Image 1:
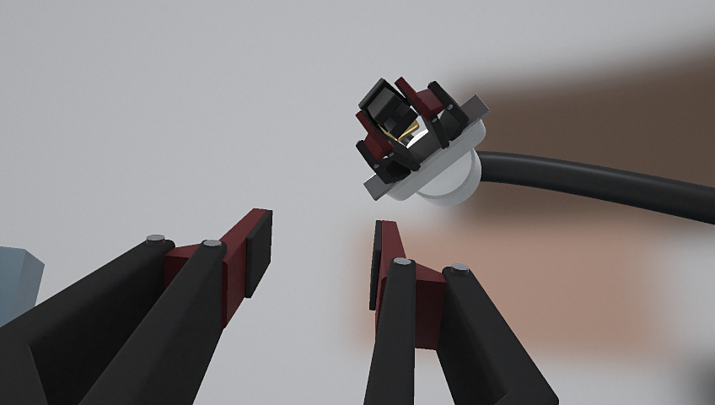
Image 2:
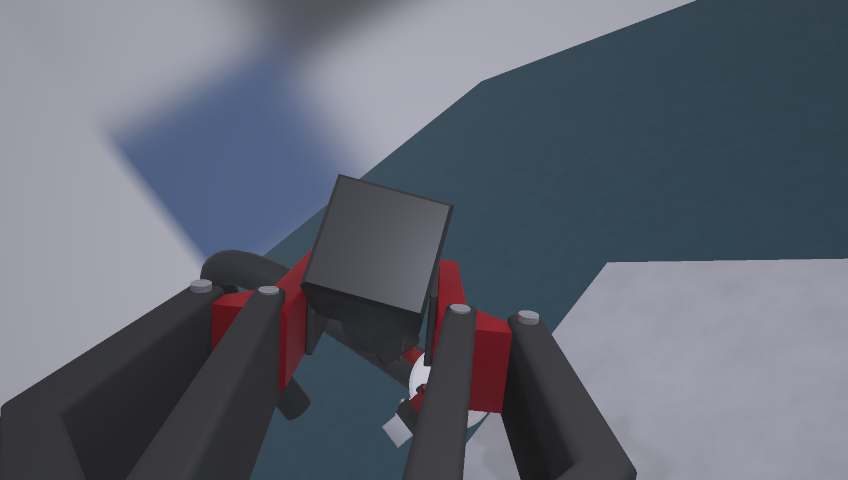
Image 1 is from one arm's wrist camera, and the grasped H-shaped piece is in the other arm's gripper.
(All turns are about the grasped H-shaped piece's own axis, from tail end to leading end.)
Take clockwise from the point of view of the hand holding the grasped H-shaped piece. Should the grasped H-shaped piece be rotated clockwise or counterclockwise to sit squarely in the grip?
Counterclockwise
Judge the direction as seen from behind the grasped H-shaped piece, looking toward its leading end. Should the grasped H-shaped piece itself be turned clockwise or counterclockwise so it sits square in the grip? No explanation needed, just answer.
Counterclockwise
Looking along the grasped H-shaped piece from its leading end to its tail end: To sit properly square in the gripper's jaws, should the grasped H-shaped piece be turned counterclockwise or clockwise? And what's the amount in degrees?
10° clockwise
